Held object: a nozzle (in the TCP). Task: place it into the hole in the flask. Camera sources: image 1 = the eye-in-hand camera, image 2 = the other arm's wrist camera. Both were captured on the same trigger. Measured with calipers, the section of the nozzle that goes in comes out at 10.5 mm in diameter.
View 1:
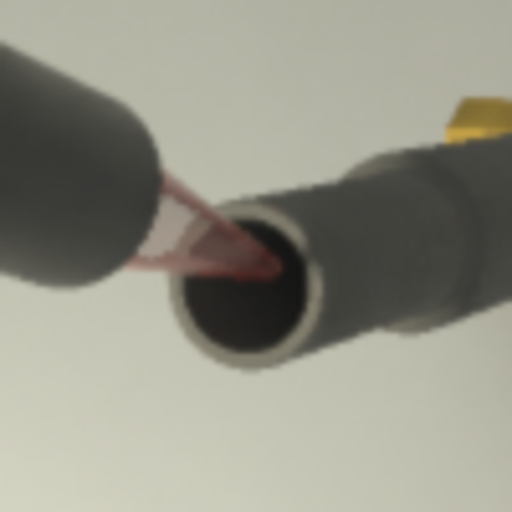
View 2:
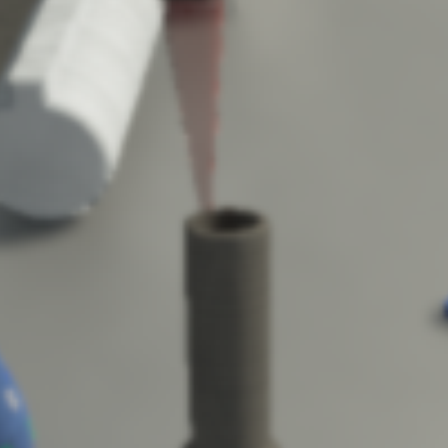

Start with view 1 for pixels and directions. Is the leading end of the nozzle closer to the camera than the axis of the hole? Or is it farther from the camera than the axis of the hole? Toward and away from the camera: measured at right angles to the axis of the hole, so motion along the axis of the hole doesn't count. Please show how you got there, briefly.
View 1: tip at (268, 267), hole at (245, 285)
View 2: tip at (205, 208), hole at (226, 220)
Let g be the gap along the axis, d the offset away from view 1's camera, and s the offset downward in view 1
s ≈ -0.9 mm
In view 1 it looks -2.3 mm out along the axis: 0.37 g + 0.93 d + 0.01 s = -2.3
In view 2 it looks 2.1 mm out along the axis: 0.94 g + 0.04 d + 0.34 s = 2.1
Solving: g = 2.7 mm, d = -3.5 mm
Answer: Closer
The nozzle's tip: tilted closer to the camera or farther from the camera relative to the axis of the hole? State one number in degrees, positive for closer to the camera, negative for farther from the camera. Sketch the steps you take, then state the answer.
Tip at (268, 267)
50 mm back along its center line: (14, 167)
If it were straight, that would be at (3, 335)
The difference has a component of 43.8 px closer to the camera
At about 13.57 px/mm, that's 43.8 / 13.57 = 3.2 mm
Its tail end leans asin(3.2 / 50) = 4° that way, so its tip points farther from the camera
Answer: -4
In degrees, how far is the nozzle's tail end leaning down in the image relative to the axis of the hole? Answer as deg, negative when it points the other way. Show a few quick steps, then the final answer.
Tip at (268, 267)
50 mm back along its center line: (14, 167)
If it were straight, that would be at (3, 335)
The difference has a component of 160.0 px up in the image
At about 15.11 px/mm, that's 160.0 / 15.11 = 10.6 mm
Its tail end leans asin(10.6 / 50) = 12° that way, so its tip points down in the image
Answer: -12
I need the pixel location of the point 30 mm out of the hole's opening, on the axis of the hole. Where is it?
(100, 323)
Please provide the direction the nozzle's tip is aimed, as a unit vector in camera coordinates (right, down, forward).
[0.36, 0.21, 0.91]
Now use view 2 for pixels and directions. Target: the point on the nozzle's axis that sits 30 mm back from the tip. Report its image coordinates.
(194, 44)
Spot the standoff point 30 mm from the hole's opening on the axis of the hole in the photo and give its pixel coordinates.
(224, 45)
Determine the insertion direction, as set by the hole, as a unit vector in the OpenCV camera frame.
[-0.03, 0.89, 0.46]
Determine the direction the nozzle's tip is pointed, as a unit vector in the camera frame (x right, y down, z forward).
[-0.01, 0.77, 0.64]
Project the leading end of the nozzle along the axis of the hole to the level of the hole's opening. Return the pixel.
(205, 223)
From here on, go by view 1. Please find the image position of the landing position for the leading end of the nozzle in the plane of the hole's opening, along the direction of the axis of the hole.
(280, 264)
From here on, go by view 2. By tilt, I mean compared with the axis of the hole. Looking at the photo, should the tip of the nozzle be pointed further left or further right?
It should be pointed further left.
